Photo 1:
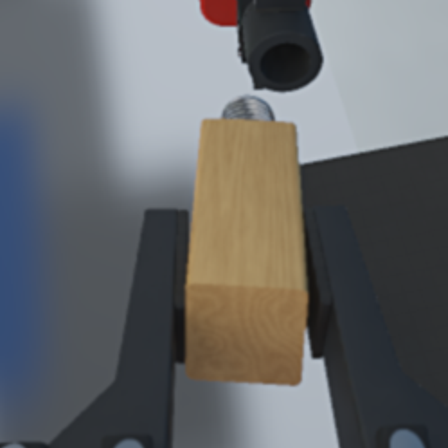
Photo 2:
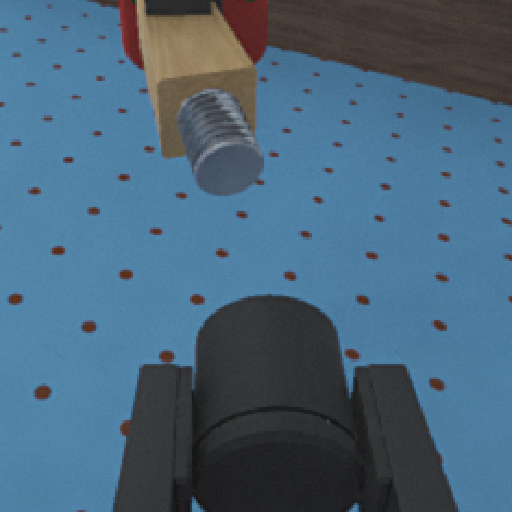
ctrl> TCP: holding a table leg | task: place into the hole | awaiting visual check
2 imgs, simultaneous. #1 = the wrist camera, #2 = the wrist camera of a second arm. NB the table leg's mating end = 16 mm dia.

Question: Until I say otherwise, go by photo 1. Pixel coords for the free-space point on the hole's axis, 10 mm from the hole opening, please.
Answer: [289, 83]
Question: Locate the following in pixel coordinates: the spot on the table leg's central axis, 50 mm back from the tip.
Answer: [246, 252]
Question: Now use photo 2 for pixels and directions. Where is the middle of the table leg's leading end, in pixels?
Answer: [230, 170]
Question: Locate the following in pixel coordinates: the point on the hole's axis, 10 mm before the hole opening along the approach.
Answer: [263, 301]
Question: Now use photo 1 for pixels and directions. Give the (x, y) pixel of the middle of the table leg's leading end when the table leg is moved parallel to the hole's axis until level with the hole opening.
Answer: [240, 49]
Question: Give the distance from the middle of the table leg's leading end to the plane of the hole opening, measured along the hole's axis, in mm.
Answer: 31.7 mm
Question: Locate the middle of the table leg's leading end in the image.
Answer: [247, 119]
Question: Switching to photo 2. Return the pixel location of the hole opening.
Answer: [267, 344]
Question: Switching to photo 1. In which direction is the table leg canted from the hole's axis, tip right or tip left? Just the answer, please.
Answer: right
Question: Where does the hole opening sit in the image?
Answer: [285, 63]
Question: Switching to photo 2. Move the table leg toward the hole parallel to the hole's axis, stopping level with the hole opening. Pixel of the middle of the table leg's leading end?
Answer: [233, 283]
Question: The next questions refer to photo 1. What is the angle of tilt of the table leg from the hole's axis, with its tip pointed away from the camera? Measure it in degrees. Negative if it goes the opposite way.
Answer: +14
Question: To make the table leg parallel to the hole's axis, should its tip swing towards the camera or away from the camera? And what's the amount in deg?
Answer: towards, 14 degrees
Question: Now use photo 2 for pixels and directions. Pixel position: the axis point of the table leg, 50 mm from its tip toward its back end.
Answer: [184, 50]
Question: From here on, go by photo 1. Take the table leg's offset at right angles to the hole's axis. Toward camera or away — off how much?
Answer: 8.7 mm toward the camera.
